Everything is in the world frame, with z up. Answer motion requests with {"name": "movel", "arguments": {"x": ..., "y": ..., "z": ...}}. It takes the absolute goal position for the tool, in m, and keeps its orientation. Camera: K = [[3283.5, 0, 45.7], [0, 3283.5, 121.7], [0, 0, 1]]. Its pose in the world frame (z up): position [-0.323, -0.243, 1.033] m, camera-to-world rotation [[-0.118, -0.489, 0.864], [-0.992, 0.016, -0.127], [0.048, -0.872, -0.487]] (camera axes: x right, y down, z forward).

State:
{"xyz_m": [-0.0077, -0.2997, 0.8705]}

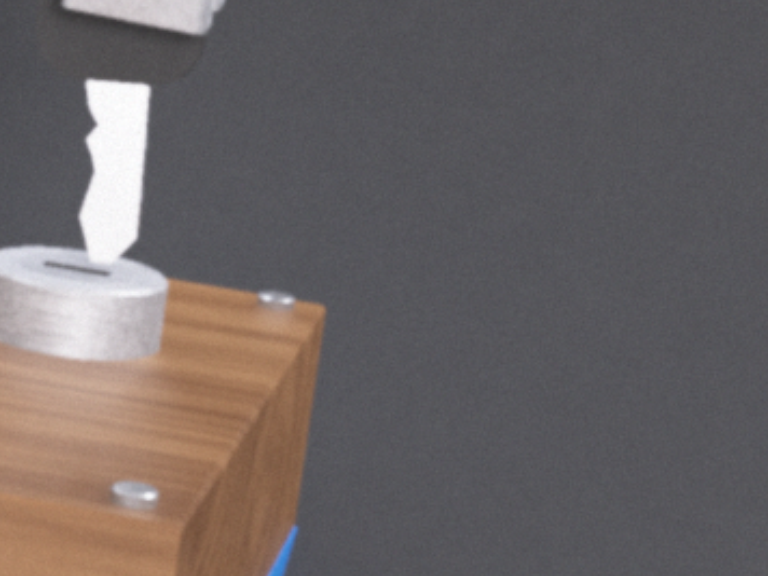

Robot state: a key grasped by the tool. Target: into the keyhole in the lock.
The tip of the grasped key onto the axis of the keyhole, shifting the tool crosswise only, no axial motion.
{"name": "movel", "arguments": {"x": -0.0045, "y": -0.2976, "z": 0.8697}}
